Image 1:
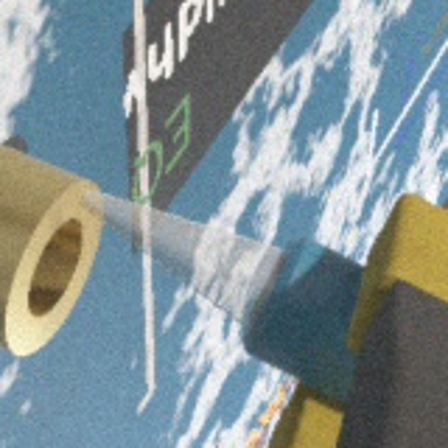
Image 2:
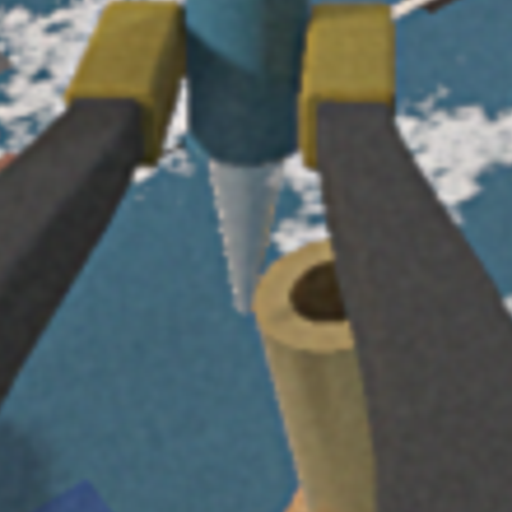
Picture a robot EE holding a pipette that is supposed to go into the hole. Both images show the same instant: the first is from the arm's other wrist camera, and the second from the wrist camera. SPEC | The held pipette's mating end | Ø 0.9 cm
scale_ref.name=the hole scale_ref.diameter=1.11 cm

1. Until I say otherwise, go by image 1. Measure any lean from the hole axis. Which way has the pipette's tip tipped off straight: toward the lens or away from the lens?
Toward the lens, by 19°.

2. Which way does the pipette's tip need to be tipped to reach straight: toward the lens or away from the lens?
Away from the lens, by 19°.

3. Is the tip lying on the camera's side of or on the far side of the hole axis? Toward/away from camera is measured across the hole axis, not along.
Camera's side

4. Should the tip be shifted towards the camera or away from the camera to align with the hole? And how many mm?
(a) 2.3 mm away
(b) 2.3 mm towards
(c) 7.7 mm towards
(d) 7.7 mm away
d

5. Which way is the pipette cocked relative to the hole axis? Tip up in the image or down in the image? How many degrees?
Up, 4 degrees
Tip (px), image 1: [83, 196]
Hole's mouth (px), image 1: [56, 268]
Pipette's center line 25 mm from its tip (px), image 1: [308, 311]
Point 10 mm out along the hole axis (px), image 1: [142, 304]
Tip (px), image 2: [245, 310]
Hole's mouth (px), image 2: [335, 290]
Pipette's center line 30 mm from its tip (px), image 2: [247, 63]
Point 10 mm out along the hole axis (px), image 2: [320, 226]
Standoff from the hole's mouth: 2.6 mm
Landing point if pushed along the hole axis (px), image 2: [249, 326]
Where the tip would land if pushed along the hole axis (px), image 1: [60, 186]
